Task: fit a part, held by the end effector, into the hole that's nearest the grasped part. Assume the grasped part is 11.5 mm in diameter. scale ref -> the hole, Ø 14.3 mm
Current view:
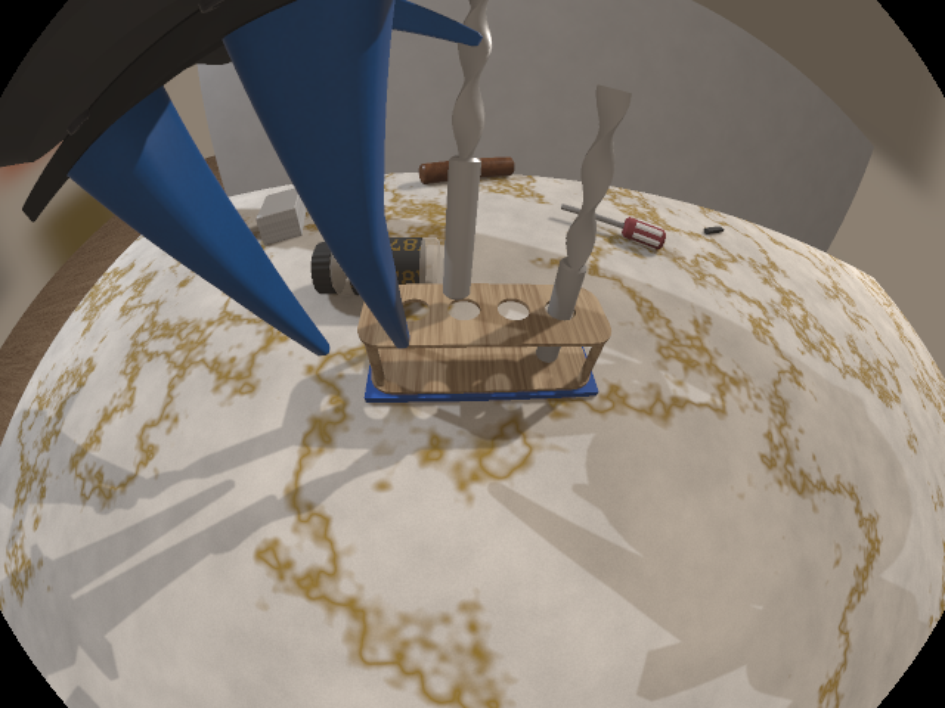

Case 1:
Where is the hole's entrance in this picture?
(463, 308)
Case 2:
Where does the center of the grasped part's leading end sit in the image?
(456, 294)
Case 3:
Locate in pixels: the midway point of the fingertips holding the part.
(481, 42)
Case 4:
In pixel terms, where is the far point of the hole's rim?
(463, 298)
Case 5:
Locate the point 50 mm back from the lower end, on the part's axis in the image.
(464, 175)
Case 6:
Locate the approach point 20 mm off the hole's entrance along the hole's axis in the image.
(465, 270)
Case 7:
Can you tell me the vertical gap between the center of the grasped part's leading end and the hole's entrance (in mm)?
5.9 mm
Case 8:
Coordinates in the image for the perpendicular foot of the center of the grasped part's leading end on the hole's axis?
(464, 298)
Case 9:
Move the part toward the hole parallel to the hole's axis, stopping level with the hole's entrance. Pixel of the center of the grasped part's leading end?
(456, 305)
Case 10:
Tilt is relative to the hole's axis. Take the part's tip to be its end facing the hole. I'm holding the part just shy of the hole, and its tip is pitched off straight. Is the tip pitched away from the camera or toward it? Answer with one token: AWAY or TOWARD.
TOWARD
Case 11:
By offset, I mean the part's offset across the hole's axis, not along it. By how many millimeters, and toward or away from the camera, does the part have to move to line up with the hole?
2.4 mm toward the camera.
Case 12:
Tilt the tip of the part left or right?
Right
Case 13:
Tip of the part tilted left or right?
Left
